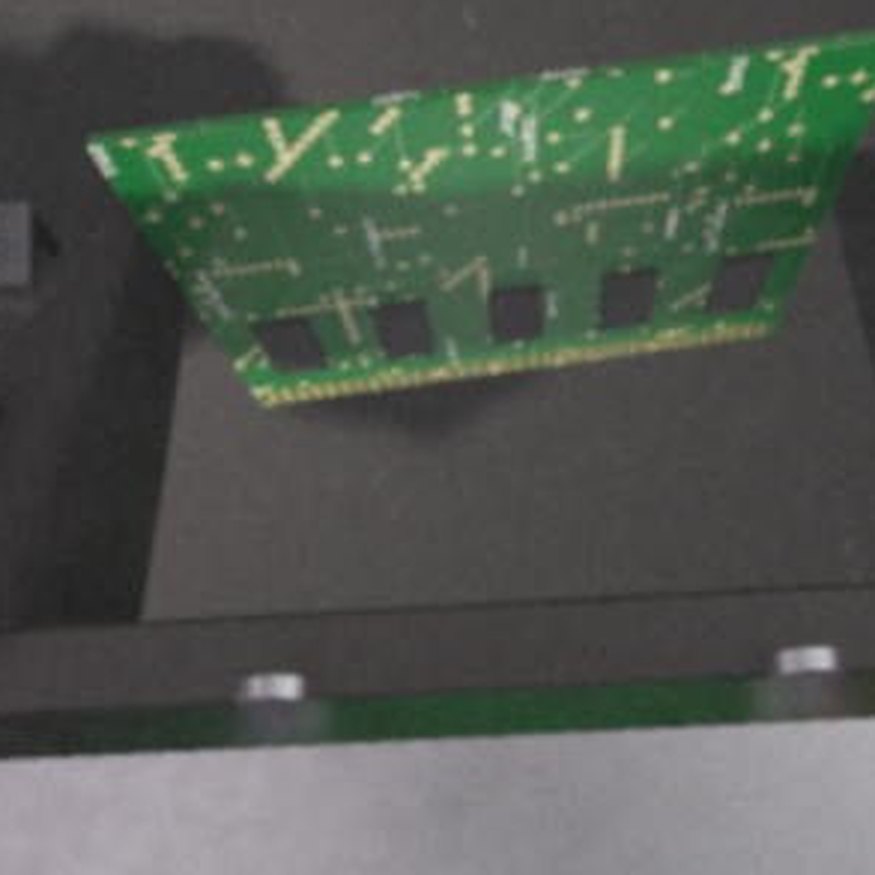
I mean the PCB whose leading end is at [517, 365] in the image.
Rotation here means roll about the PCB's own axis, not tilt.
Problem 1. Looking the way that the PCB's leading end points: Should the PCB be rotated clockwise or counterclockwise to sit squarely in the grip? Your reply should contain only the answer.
Clockwise
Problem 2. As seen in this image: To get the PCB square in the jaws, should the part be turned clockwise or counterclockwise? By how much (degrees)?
Clockwise, 5°
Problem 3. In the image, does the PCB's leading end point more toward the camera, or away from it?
Away
